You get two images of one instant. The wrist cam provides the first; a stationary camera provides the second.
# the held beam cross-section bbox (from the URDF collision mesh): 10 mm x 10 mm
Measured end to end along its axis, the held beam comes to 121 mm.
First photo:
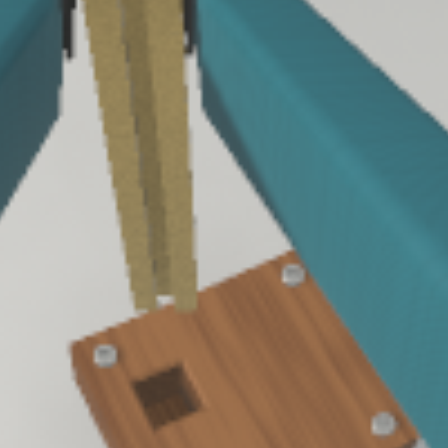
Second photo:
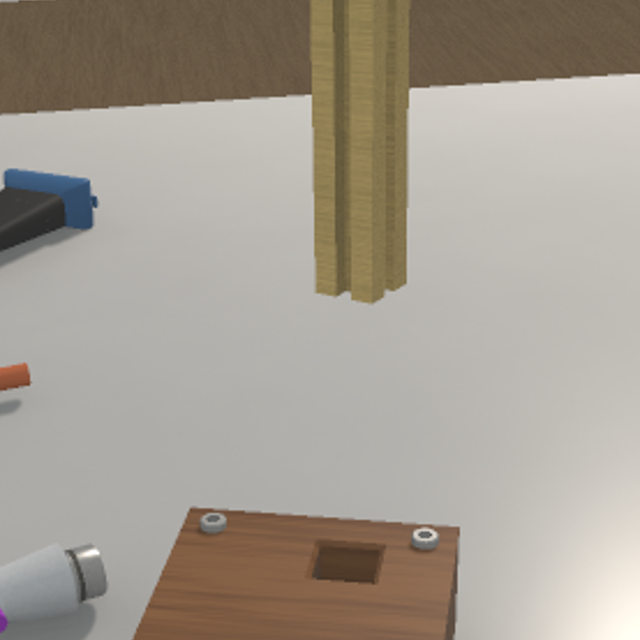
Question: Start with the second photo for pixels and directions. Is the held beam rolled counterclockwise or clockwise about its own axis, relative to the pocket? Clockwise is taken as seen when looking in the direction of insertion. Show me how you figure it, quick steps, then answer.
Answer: Across its tip, its midline runs from x=333, y=283 to x=389, y=293
Matched to the pocket, that would run from x=328, y=287 to x=394, y=289
So it's rolled about 24° clockwise
Answer: Clockwise
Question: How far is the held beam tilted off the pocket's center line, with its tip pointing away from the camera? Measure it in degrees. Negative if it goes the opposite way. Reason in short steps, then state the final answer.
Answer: Tip at x=361, y=288
30 mm back along its center line: x=360, y=89
If it were straight, that would be at x=361, y=92
The difference has a component of 3.4 px farther from the camera
At about 1.95 px/mm, that's 3.4 / 1.95 = 1.7 mm
Its rear end leans asin(1.7 / 30) = 3° that way, so its tip points closer to the camera
Answer: -3
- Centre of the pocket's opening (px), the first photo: x=168, y=394
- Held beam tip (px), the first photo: x=165, y=283
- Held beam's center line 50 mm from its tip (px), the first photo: x=150, y=137
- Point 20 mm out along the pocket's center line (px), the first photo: x=170, y=359
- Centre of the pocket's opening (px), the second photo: x=346, y=561
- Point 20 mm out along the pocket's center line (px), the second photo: x=345, y=458
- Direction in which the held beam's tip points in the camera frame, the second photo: [0.04, 0.90, 0.44]
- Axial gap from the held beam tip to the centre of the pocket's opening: 49.9 mm
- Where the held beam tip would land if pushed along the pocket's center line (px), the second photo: x=360, y=562
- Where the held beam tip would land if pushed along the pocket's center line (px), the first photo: x=163, y=383
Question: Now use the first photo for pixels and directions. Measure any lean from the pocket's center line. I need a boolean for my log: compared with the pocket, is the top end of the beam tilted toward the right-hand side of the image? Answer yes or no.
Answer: no
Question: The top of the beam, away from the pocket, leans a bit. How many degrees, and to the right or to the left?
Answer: 3° to the left
